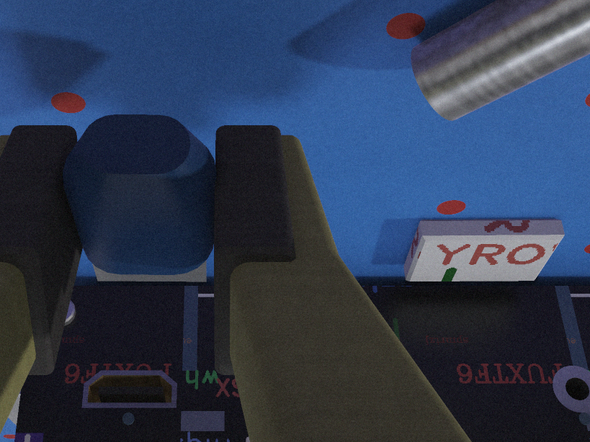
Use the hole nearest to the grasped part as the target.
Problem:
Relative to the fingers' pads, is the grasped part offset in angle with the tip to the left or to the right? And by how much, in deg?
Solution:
Left, 1°
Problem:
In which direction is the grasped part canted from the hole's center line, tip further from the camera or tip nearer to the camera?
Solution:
Further
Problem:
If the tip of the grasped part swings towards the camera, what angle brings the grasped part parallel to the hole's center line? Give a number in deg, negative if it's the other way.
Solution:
4
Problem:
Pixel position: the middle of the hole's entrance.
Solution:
[130, 388]
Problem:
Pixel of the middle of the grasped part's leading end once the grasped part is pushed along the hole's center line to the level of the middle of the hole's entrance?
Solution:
[170, 380]
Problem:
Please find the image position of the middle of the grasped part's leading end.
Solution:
[152, 265]
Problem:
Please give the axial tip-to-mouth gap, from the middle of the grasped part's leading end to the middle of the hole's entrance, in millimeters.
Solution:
44.3 mm
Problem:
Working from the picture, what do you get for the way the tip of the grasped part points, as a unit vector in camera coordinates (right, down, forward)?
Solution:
[-0.02, 0.48, 0.88]
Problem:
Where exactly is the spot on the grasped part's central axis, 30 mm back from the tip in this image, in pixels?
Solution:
[136, 150]
